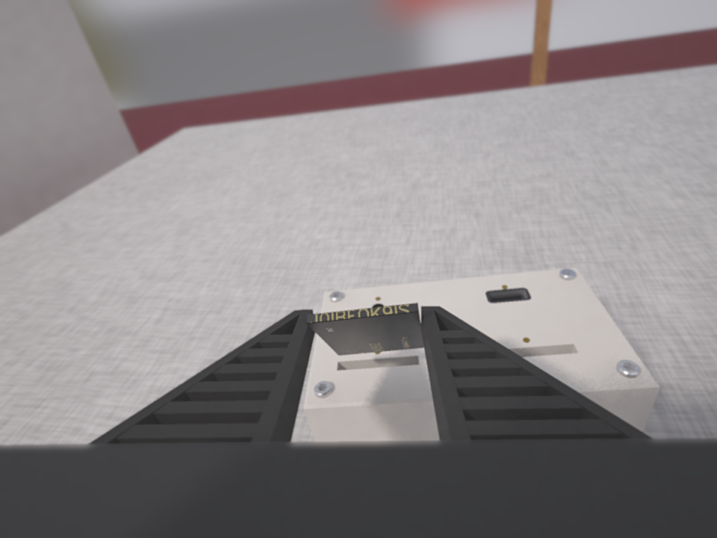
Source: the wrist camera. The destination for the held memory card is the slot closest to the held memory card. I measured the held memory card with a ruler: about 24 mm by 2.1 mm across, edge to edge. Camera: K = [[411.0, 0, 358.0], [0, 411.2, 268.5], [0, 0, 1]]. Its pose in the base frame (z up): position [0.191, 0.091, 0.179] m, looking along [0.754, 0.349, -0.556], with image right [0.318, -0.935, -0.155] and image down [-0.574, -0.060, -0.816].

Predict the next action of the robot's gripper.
Tilt the held memory card's top 5° right and 31° away from the camera, pivoting on its bottom. Move the held memory card 1.7 mm left and 6.9 mm away from the camera. Then slide it straight in.

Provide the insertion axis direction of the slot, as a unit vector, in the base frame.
[0.00, 0.00, -1.00]

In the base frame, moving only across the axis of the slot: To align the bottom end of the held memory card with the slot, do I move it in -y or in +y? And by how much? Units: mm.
+y, 4.3 mm

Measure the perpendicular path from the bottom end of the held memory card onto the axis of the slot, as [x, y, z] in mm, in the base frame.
[5.6, 4.3, 0.0]
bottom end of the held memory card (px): [380, 348]
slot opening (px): [377, 363]
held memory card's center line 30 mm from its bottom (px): [362, 316]
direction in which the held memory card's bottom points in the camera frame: [0.18, 0.40, 0.90]
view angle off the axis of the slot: 43°
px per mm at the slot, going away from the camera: 2.4
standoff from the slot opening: 13.0 mm
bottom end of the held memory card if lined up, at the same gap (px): [371, 332]
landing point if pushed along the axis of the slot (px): [386, 379]
